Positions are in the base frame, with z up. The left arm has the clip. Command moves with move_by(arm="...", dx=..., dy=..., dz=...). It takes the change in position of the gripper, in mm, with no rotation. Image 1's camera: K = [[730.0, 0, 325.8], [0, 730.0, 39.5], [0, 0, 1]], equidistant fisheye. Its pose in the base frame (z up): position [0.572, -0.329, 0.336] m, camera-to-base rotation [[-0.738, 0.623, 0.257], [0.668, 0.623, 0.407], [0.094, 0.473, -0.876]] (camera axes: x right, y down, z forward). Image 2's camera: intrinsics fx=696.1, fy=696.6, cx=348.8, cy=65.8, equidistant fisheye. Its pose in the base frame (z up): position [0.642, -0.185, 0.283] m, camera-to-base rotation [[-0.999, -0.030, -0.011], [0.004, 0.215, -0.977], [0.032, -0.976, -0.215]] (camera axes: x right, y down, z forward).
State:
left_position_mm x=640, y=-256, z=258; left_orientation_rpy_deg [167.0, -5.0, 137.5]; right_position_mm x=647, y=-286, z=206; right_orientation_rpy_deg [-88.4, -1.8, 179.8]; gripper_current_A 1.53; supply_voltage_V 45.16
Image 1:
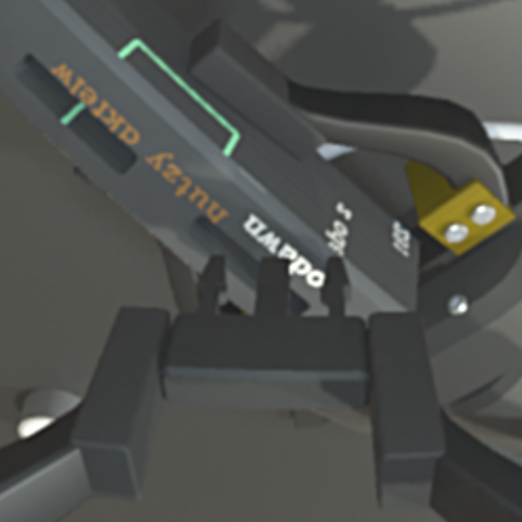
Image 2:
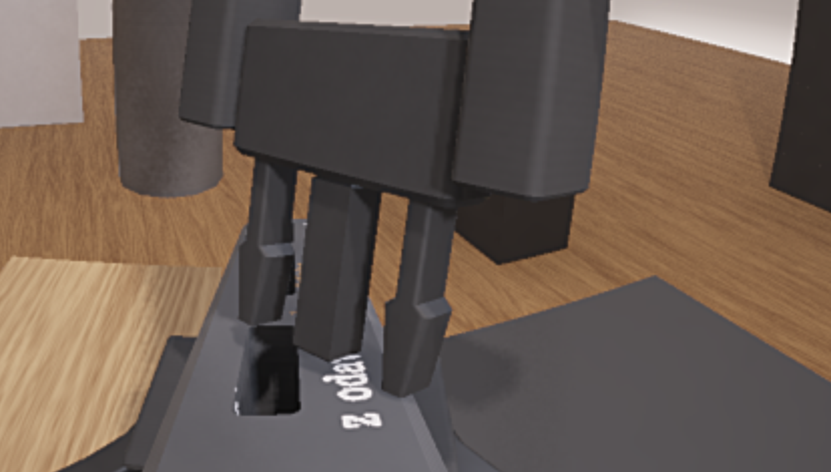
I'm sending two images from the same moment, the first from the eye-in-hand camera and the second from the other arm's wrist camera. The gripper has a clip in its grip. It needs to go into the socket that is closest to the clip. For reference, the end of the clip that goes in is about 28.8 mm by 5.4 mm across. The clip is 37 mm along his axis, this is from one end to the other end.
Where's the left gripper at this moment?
x=640, y=-256, z=258
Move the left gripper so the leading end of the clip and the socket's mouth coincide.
move_by(arm="left", dx=7, dy=-1, dz=-3)
